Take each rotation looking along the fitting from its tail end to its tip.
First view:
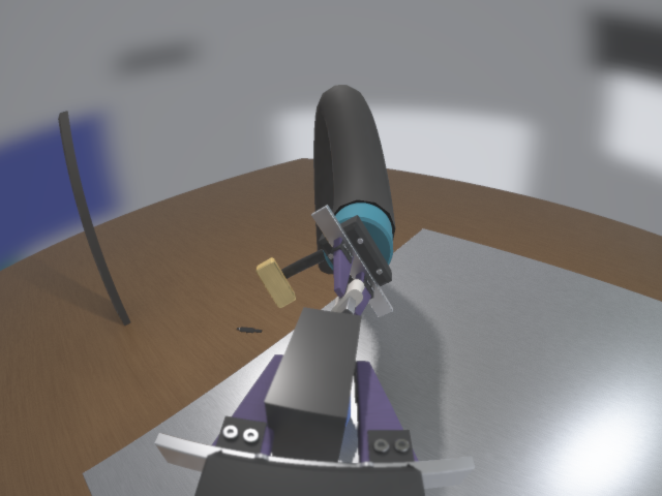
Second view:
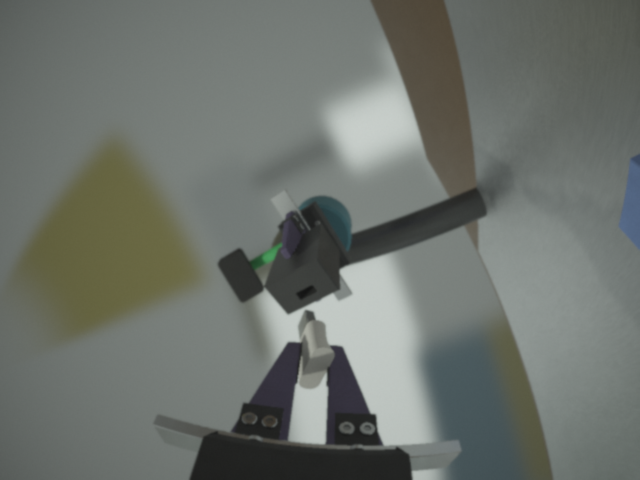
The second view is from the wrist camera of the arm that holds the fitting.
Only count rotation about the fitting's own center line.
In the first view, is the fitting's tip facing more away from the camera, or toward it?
toward

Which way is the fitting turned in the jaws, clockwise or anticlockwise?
clockwise
